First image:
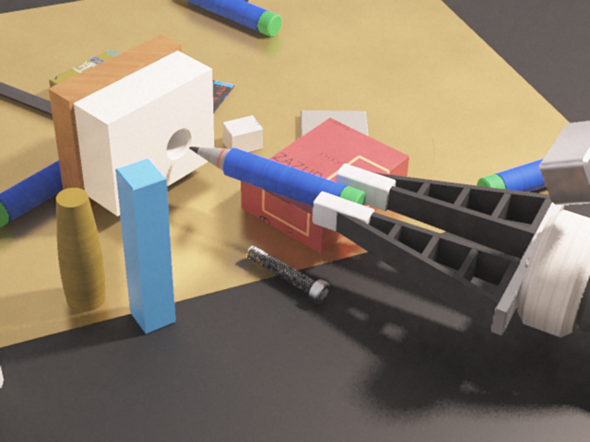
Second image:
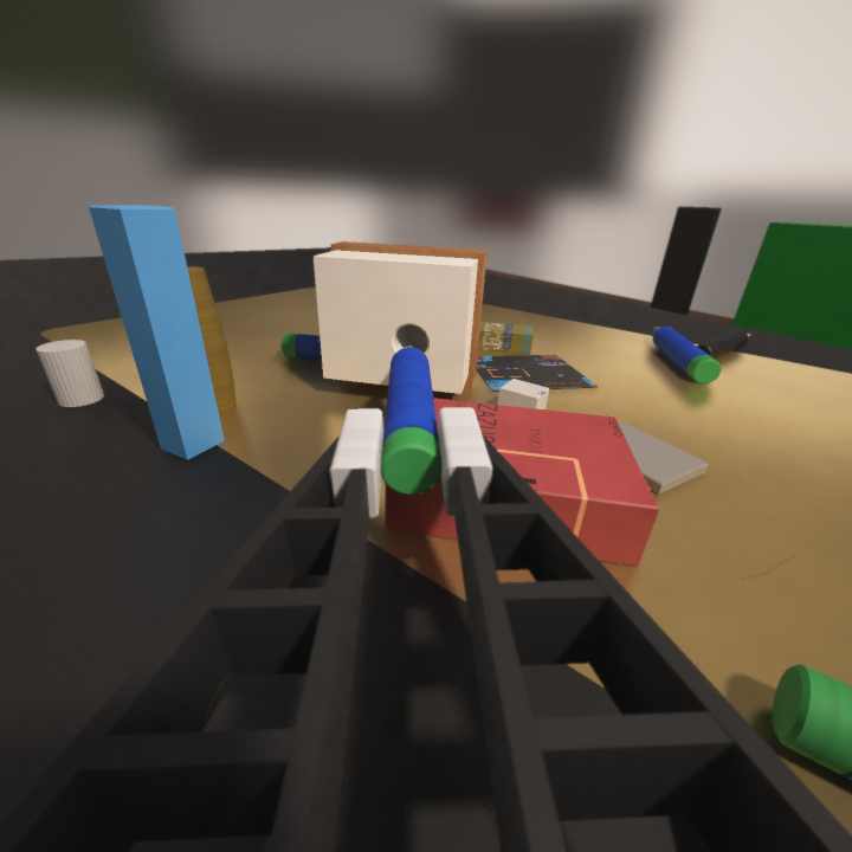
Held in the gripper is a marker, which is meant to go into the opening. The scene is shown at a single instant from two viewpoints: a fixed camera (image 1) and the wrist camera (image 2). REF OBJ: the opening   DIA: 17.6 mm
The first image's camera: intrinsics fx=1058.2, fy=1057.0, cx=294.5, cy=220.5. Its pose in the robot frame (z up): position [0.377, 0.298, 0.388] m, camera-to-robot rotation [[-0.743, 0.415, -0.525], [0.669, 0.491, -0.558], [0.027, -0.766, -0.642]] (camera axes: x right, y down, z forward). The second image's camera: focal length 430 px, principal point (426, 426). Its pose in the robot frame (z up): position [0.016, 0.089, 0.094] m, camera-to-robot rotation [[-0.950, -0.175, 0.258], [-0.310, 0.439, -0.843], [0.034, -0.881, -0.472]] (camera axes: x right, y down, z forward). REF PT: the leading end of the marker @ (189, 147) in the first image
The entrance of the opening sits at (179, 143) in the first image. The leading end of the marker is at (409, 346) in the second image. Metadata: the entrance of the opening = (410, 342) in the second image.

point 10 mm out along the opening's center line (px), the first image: (191, 151)
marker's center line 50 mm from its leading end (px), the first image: (265, 174)
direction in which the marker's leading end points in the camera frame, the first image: [-0.88, -0.32, 0.34]
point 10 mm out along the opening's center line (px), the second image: (405, 348)
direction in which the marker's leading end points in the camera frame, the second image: [-0.04, -0.48, 0.88]
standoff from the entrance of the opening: 7.5 mm
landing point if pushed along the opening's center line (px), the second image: (413, 342)
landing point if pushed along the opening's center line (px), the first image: (180, 142)
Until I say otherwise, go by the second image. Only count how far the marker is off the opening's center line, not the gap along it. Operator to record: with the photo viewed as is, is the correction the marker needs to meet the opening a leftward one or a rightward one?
Leftward
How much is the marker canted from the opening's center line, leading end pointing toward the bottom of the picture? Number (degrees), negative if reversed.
-1
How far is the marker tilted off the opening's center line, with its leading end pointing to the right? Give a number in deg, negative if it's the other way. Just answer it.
-14
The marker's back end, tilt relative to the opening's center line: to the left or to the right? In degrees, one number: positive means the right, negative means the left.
+14
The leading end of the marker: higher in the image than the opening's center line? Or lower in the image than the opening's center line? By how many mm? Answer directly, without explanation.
higher, 0.4 mm
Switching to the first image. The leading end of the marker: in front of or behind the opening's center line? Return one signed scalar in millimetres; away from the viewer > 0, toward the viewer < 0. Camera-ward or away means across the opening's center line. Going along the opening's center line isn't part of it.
+0.6
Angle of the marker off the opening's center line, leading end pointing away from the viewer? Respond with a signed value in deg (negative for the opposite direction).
-10
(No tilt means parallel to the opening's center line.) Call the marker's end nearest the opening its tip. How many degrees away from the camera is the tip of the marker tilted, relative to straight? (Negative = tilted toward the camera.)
-10°
